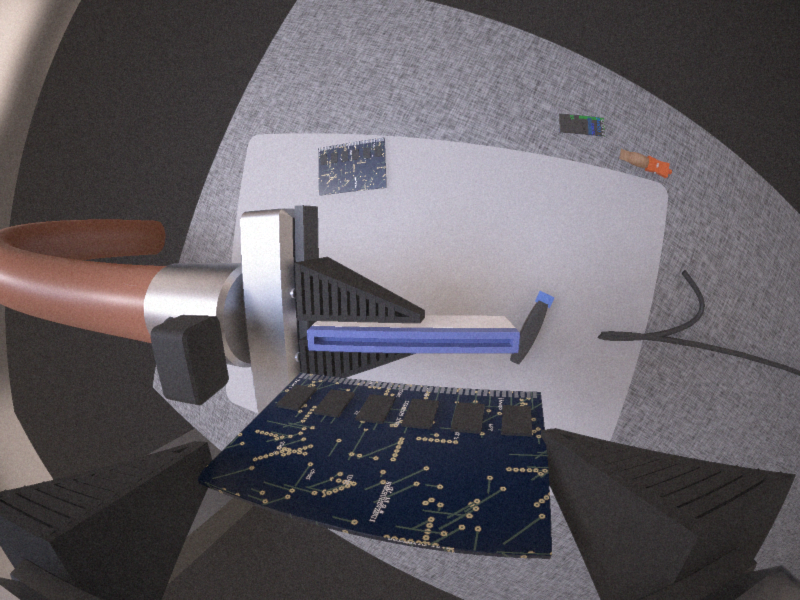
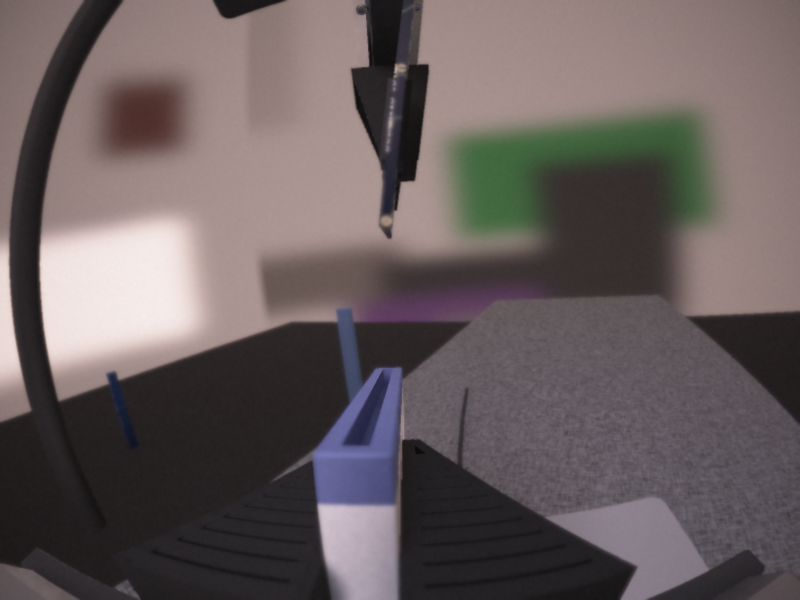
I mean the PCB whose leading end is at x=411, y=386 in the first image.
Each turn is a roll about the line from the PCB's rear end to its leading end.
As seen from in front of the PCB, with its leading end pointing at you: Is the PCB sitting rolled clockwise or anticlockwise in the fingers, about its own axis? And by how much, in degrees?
clockwise, 1.6°

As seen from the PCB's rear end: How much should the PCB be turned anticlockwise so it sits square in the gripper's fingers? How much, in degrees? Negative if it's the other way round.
-1.6

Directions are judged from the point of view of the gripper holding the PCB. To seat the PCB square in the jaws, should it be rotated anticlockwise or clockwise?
clockwise

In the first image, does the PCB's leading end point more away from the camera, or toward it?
away

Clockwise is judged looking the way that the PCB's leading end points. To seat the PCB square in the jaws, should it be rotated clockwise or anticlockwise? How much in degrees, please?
clockwise, 1.6°
